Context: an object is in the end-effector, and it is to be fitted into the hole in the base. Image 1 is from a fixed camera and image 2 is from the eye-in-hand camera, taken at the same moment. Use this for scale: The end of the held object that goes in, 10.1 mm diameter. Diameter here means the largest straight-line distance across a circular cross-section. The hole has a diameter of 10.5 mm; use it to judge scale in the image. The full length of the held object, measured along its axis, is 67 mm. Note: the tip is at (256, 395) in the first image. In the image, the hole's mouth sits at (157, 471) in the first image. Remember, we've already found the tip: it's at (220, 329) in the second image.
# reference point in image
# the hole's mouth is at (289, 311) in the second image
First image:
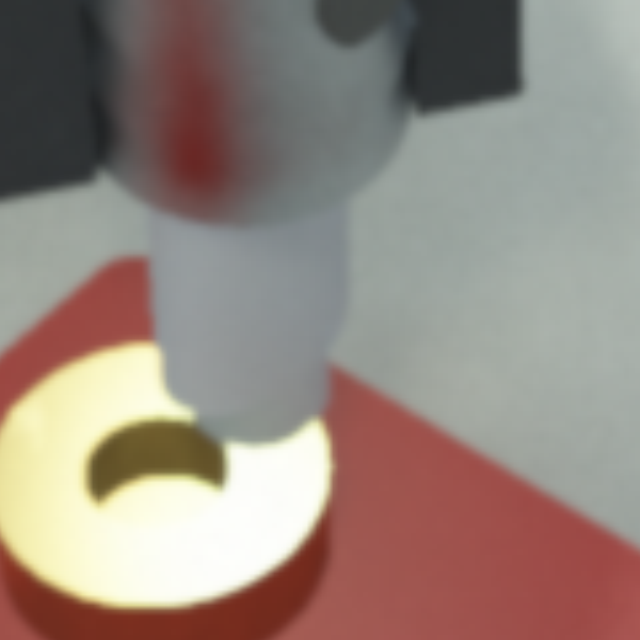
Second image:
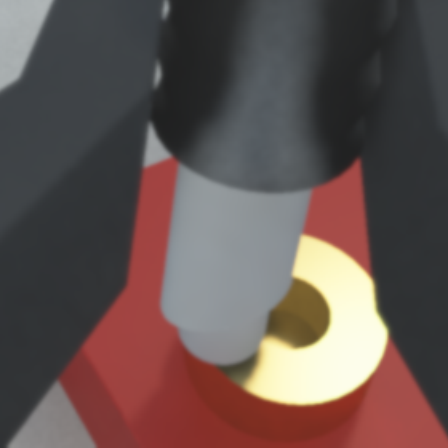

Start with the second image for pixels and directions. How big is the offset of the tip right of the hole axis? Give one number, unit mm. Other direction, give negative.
-7
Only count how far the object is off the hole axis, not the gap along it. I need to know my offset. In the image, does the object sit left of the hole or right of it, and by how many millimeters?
Left of it, 7 mm
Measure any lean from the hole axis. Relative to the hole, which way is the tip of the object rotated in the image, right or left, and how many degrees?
Right, 2 degrees
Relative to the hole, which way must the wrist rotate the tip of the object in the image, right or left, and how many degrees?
Left, 2 degrees
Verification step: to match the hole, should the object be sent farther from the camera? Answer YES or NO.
YES
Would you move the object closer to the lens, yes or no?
No
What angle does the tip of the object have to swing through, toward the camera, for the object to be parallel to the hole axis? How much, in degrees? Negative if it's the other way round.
-4
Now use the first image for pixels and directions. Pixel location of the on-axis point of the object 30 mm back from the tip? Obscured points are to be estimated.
(245, 117)
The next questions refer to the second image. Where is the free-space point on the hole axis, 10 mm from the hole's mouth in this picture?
(303, 257)
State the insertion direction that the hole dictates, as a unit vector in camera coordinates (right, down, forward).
[-0.16, 0.80, 0.58]
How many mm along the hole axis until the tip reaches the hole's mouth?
1 mm
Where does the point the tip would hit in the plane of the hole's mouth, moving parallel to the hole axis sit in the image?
(219, 334)
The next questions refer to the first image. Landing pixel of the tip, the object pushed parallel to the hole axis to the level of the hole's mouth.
(257, 404)
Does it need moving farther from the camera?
No.
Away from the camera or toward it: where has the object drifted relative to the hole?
Away from it
